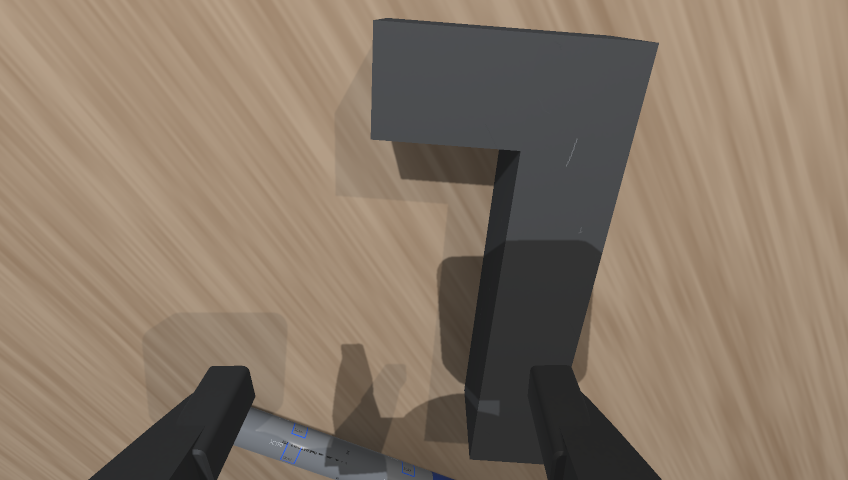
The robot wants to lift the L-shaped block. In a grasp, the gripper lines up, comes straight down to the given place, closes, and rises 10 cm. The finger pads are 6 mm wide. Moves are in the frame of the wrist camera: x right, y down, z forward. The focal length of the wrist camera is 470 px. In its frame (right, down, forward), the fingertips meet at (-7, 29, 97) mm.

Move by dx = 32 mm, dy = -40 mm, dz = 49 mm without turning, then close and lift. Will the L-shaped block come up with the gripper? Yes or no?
Yes

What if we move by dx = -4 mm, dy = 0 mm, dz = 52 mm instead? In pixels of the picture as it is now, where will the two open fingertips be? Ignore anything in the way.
(299, 332) and (479, 332)

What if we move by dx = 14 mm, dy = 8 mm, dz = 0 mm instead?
(318, 419) and (594, 420)

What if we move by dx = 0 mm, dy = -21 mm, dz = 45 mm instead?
(306, 267) and (495, 266)

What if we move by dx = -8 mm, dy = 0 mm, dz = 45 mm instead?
(280, 337) and (469, 336)

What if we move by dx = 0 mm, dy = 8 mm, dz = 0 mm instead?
(253, 420) and (528, 421)

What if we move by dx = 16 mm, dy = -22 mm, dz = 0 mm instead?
(332, 274) and (608, 272)
